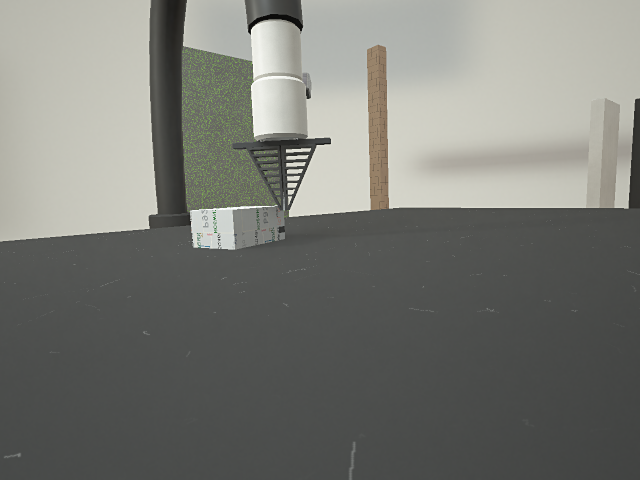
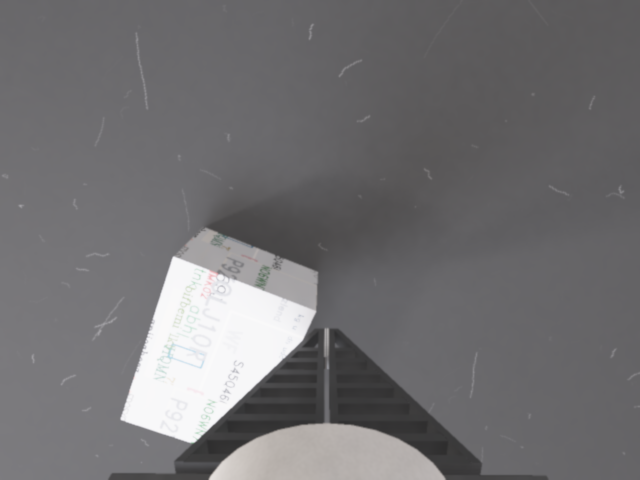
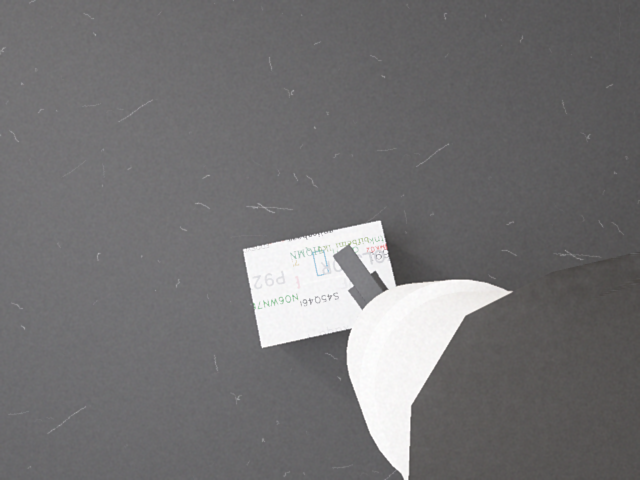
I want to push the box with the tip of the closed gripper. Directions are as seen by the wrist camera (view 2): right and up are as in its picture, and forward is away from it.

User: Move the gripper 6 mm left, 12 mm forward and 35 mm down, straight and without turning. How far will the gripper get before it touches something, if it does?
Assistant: All the way

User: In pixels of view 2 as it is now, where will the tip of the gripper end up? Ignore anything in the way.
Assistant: (312, 408)

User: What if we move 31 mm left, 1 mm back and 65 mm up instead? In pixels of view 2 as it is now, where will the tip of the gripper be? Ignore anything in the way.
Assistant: (249, 170)

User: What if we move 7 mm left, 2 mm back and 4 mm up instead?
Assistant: (309, 326)

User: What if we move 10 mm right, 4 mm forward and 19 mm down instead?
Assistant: (350, 379)

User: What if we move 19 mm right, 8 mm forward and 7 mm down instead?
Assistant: (371, 346)

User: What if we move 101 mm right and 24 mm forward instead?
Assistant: (546, 321)

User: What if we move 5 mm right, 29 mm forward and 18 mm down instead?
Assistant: (336, 357)
